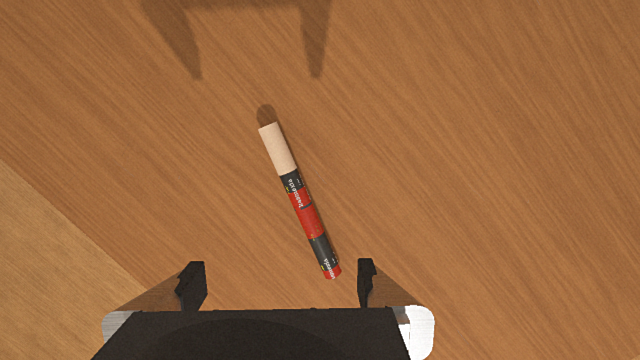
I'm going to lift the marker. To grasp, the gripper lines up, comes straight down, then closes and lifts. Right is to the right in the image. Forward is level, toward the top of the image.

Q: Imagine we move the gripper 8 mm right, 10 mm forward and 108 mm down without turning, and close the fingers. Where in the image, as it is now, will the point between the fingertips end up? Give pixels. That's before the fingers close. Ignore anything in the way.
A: [305, 198]

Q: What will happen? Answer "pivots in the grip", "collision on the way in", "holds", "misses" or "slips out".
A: holds

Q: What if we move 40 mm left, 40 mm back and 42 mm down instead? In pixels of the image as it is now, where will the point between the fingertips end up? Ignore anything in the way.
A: [231, 298]

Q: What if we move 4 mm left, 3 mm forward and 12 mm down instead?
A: [276, 260]

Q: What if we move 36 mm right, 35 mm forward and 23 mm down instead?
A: [349, 199]

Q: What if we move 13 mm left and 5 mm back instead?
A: [257, 285]

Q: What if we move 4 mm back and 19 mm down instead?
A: [285, 265]

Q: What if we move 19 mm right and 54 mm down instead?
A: [318, 234]

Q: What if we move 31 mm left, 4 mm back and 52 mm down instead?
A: [244, 242]

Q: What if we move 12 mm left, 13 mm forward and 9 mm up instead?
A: [254, 262]
